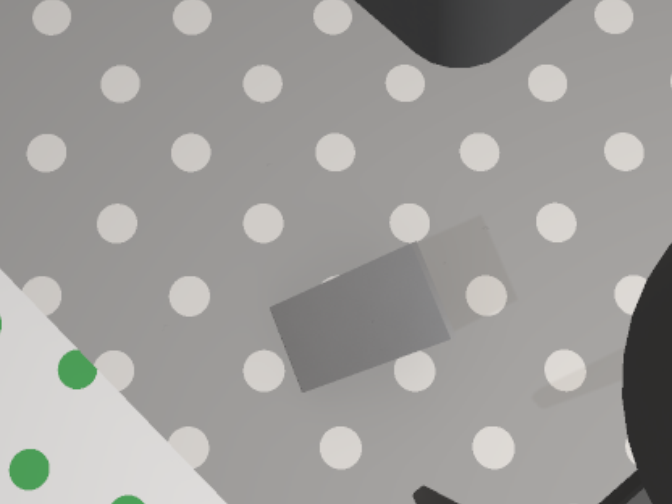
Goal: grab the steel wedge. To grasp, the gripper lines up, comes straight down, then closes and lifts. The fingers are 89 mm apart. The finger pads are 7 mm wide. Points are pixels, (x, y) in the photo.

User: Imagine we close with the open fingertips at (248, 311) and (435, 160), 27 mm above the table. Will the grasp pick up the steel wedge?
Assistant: No.
